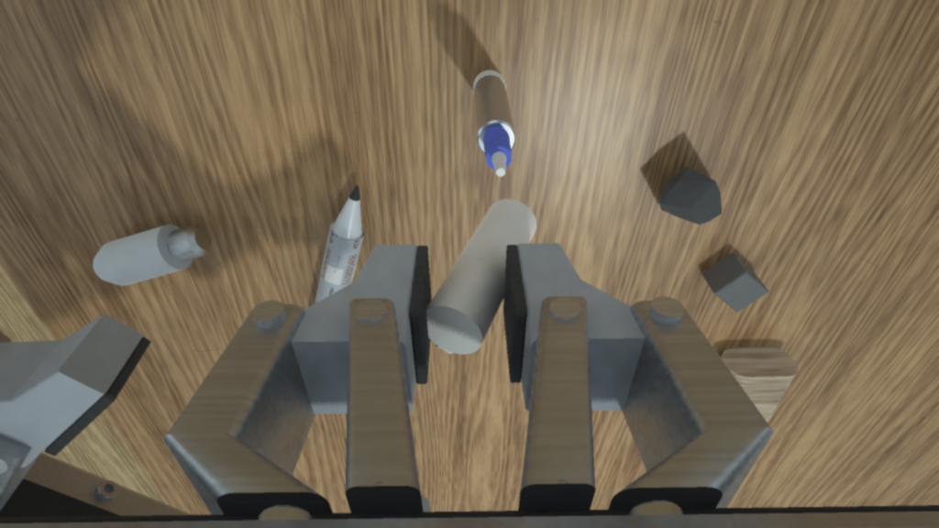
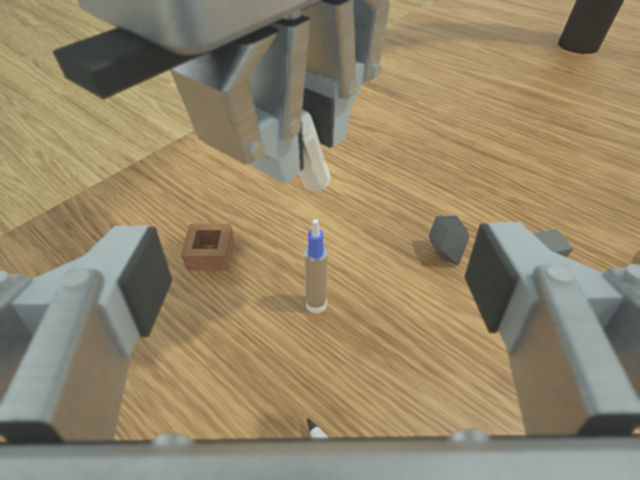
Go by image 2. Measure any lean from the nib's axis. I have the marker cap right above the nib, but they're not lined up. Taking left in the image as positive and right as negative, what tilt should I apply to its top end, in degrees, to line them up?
-11.6°
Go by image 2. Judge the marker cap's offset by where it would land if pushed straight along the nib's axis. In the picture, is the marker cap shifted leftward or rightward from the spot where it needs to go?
It's shifted rightward.
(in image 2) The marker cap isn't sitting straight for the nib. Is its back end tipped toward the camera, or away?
Toward
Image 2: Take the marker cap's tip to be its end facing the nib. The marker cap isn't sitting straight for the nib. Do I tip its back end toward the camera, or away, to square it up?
Away
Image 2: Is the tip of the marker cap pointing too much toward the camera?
No
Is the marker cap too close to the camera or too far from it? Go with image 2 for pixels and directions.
Too far
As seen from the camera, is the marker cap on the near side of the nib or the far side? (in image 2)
far
